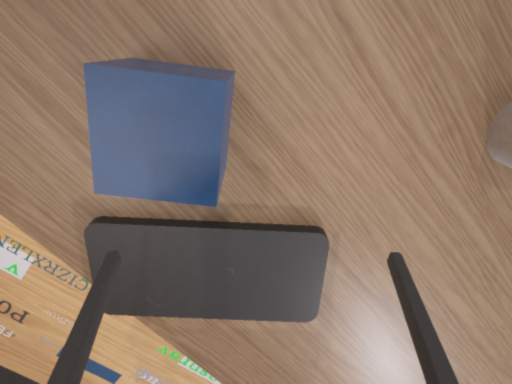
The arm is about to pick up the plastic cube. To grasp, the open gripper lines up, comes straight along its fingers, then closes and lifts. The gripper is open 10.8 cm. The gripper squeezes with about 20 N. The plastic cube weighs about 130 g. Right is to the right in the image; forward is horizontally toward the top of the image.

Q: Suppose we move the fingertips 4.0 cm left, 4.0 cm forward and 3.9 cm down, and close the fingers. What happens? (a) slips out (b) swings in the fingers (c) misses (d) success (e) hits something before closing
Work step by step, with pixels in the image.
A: Open fingertips: [49, 132] and [285, 133]
Their height above the table: 3.2 cm
Way in: clear.
The fingers overlap it by 2.3 cm from their tips.
Width at the pads: 5.3 cm
Once gripped, the pads press on it about 5° from head-on.
Weight: about 130 g
Center of mass: [171, 126]
The pads can hold that.
Answer: d

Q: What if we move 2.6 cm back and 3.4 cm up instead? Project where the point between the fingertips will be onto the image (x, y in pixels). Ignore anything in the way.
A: [254, 379]

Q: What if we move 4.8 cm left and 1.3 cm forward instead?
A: [129, 227]
